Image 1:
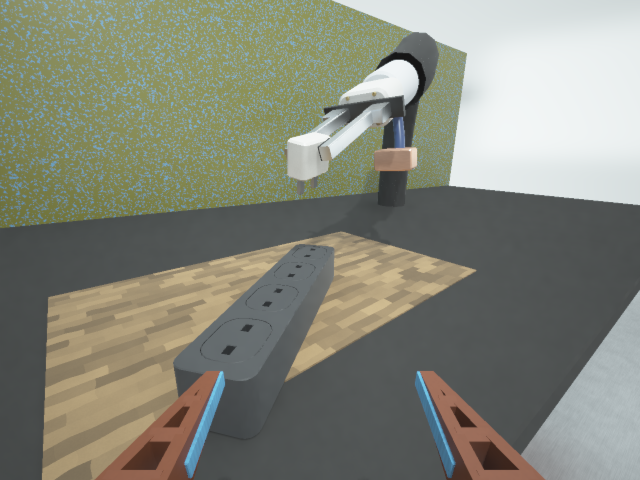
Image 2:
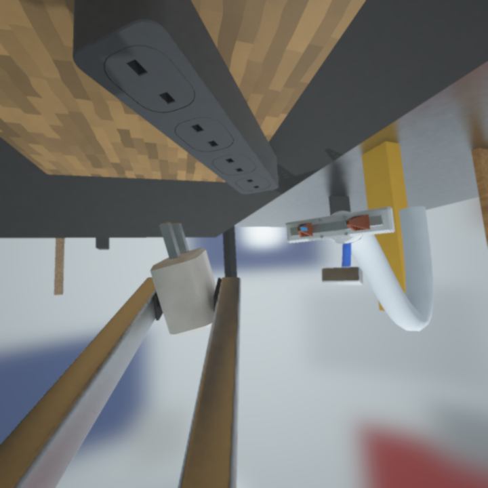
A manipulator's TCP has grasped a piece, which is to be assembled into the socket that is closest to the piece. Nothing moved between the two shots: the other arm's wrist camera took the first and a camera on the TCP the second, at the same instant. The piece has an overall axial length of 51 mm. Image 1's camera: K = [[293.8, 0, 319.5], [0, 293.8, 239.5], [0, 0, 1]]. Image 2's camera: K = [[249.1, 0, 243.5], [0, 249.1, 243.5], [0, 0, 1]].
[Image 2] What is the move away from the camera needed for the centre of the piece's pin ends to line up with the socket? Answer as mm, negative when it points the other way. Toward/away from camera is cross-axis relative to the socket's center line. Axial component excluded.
-9.5
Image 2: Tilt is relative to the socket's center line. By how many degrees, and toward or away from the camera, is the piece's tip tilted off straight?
7.5 degrees, toward the camera.
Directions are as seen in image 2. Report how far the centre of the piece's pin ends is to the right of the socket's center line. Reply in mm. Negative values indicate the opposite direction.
7.4
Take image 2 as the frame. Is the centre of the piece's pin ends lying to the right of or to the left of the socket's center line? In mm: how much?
7.4 mm right
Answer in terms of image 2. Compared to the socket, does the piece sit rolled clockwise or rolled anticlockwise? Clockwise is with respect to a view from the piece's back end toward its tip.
Clockwise
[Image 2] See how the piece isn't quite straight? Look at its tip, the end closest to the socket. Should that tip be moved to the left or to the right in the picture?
Right
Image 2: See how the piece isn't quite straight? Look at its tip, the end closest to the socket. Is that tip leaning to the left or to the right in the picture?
Left
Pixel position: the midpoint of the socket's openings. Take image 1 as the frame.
[310, 252]
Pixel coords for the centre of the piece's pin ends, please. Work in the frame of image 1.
[307, 190]
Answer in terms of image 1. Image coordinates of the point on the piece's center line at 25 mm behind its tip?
[308, 166]
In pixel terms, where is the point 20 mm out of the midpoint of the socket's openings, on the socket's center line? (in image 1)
[310, 234]
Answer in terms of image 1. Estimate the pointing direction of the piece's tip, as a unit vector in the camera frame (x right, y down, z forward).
[-0.07, 0.84, 0.54]
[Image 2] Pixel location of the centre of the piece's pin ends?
[171, 223]
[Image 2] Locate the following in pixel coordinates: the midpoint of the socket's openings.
[153, 84]
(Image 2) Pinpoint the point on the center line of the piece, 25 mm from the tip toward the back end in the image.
[184, 269]
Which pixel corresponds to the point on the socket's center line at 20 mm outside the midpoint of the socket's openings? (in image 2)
[153, 121]
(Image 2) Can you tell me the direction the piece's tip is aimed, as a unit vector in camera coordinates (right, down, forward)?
[-0.26, -0.96, -0.09]
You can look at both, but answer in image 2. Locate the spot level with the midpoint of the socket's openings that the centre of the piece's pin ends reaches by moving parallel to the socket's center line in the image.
[168, 99]
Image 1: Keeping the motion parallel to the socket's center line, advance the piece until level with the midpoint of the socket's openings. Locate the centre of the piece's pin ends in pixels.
[307, 256]
